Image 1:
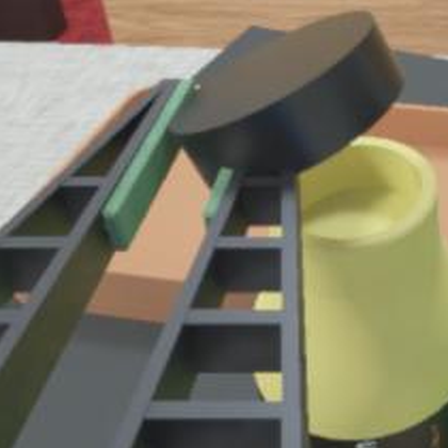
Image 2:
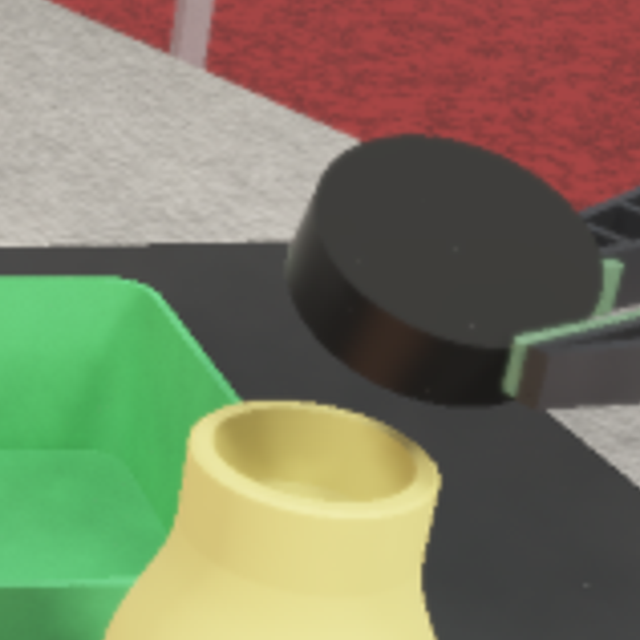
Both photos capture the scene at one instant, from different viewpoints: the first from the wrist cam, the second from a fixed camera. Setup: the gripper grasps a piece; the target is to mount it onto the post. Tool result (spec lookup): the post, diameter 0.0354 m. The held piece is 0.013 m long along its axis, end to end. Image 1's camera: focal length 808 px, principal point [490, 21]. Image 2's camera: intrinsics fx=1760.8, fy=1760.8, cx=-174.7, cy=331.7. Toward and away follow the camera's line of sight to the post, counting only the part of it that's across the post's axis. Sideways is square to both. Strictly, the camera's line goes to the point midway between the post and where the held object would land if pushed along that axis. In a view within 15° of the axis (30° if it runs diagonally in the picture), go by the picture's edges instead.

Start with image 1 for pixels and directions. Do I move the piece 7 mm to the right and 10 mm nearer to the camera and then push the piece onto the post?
Not yet. That move goes the wrong way. Tilt the piece's upper end 21 degrees to the right and 15 degrees nearer to the camera, pivoting on its bottom. Move the piece 7 mm to the right and 10 mm further from the camera. Then guide it straight on.
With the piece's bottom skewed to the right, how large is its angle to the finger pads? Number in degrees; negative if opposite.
24
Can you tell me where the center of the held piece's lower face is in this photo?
[307, 125]
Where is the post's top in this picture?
[352, 187]
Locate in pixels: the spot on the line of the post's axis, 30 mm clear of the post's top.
[338, 66]
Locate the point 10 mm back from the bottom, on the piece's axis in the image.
[280, 79]
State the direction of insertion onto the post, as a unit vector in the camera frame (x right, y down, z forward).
[0.00, 0.87, 0.49]
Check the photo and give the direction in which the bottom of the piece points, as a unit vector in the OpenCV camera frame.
[0.41, 0.86, 0.31]
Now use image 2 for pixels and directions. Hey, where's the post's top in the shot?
[313, 452]
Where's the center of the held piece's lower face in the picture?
[424, 297]
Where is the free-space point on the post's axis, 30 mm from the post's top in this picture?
[349, 260]
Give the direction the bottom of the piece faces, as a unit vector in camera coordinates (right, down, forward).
[-0.11, 0.64, 0.76]
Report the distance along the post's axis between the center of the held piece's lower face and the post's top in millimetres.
24 mm
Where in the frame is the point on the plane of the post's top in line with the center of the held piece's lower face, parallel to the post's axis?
[392, 451]
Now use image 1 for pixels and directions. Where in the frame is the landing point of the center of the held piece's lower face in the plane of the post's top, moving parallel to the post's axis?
[321, 226]
